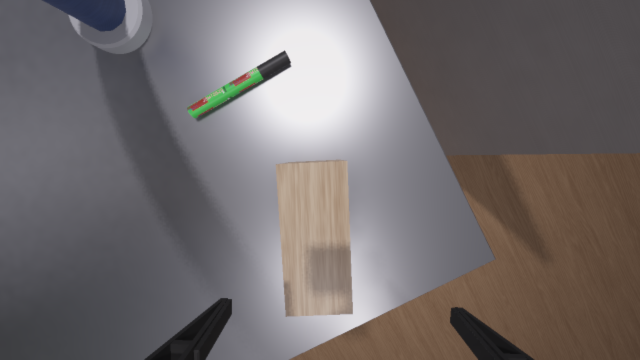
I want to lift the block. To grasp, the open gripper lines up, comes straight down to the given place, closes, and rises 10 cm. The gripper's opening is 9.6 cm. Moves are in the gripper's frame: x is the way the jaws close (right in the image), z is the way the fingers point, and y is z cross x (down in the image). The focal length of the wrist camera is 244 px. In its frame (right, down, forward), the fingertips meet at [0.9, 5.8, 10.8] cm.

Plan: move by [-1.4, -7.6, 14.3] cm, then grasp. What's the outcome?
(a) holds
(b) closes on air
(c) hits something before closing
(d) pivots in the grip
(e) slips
b
